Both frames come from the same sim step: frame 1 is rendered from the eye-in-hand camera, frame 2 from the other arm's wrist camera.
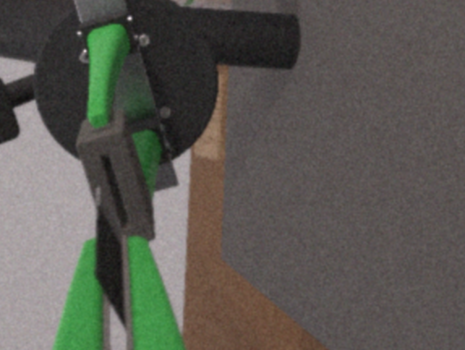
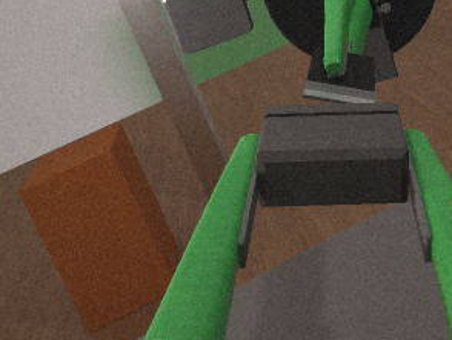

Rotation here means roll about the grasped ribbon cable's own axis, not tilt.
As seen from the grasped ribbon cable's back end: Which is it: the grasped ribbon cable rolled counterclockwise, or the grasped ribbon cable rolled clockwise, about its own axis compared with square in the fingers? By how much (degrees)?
Counterclockwise, 26°
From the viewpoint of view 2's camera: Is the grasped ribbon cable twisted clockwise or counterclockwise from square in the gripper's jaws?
Clockwise
